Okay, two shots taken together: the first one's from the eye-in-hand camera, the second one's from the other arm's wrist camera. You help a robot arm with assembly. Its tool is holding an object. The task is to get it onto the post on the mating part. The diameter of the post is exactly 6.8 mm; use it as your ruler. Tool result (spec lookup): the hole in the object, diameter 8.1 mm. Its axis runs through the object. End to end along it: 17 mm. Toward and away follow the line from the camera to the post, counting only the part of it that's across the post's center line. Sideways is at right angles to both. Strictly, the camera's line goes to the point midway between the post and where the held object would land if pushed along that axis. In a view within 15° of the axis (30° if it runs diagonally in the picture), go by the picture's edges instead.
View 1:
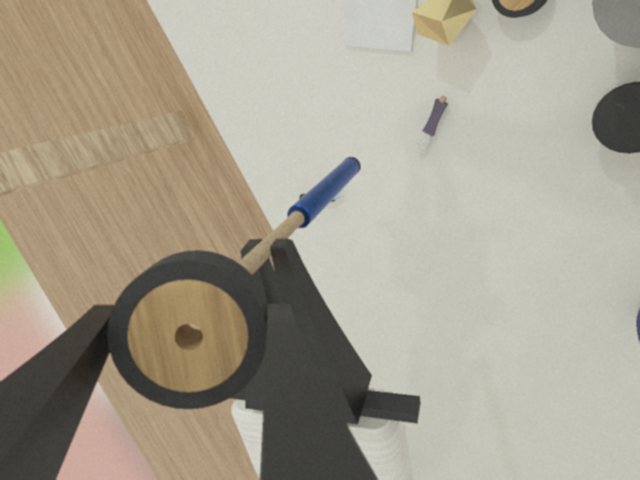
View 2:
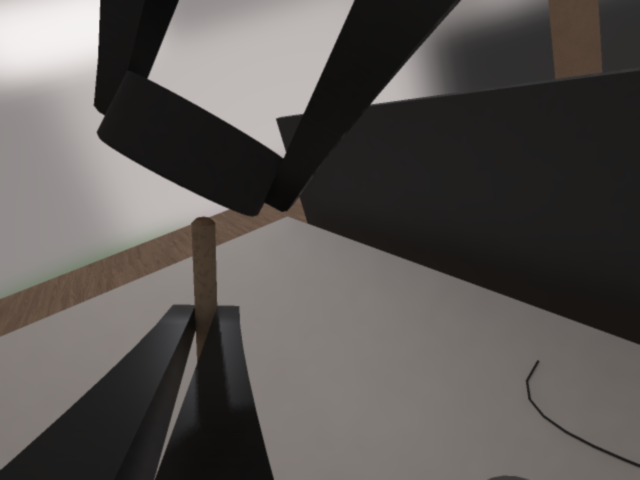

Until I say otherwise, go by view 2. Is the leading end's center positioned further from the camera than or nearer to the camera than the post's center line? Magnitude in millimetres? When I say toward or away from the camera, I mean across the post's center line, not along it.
nearer, 3.7 mm
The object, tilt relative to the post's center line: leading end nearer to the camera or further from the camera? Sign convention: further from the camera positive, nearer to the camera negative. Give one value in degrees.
-6.8
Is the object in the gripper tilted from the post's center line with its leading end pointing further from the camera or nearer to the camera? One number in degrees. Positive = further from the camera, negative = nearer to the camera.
-6.8
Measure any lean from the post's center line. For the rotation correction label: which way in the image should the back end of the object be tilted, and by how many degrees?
Left, 28.6°
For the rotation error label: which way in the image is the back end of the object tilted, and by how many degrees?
Right, 28.6°
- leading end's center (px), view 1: [199, 317]
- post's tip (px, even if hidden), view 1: [226, 286]
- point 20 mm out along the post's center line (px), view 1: [193, 318]
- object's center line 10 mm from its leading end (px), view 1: [193, 328]
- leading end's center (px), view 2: [181, 177]
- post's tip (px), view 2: [203, 218]
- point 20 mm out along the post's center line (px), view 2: [200, 148]
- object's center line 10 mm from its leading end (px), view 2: [198, 144]
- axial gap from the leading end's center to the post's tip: 12.6 mm
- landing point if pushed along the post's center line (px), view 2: [183, 222]
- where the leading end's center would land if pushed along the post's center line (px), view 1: [219, 297]
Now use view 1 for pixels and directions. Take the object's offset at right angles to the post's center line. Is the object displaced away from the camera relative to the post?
Yes
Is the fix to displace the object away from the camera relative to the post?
No
